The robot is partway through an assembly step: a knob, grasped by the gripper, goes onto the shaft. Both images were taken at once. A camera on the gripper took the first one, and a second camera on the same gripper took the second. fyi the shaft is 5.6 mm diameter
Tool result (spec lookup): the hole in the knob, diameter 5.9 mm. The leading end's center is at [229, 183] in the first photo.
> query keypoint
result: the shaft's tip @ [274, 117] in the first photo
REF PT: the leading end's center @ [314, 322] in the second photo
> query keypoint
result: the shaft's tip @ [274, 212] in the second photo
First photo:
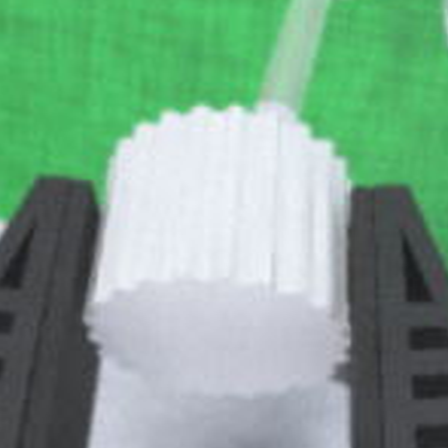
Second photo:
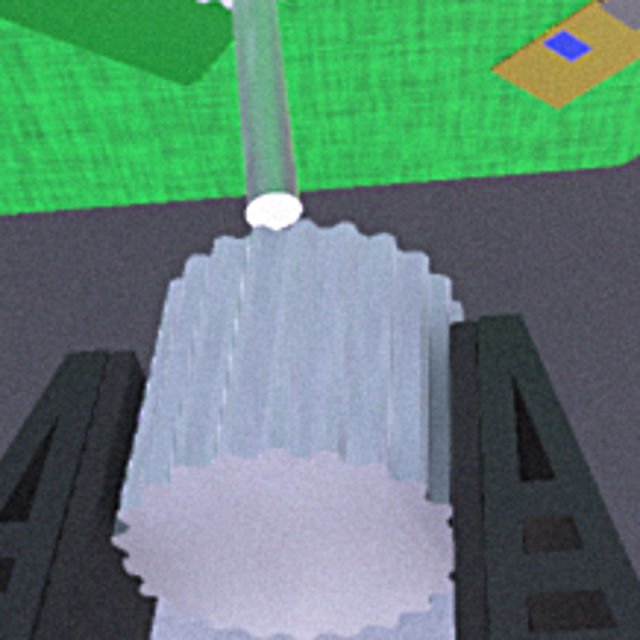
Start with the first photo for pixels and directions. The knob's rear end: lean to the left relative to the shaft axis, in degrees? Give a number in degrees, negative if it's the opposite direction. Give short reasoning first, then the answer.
Leading end at [229, 183]
20 mm back along its center line: [219, 327]
If it were straight, that would be at [186, 313]
The difference has a component of 35.7 px to the right
At about 9.4 px/mm, that's 35.7 / 9.4 = 3.8 mm
Its rear end leans asin(3.8 / 20) = 11° that way, so its leading end points to the left
Answer: -11

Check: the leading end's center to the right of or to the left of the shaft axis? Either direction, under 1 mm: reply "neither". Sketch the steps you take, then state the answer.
Leading end at [229, 183], shaft at [274, 117]
Gap along the axis ≈ 13.4 mm
Pushed straight on, it lands at [254, 110]
Its miss has a component of 21.9 px to the left
Scale that way ≈ 7.69 px/mm
Offset = 21.9 / 7.69 = 2.8 mm
Answer: Left

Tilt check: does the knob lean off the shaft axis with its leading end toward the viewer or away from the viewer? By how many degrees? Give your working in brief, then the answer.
If it were straight, the knob would be seen about 49° from end-on
It's seen about 53° from end-on
Its rear end leans 53 - 49 = 4° away from the viewer, so its leading end points toward the viewer
Answer: 4 deg toward

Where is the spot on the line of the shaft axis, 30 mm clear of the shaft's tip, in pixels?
[219, 297]

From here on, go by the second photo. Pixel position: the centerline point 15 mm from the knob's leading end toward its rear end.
[299, 469]

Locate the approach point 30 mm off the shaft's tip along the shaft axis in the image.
[301, 497]

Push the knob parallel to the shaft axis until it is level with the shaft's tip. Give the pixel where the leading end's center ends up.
[301, 210]

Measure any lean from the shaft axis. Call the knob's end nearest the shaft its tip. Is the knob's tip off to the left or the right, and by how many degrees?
The right, 10°

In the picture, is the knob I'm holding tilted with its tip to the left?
No
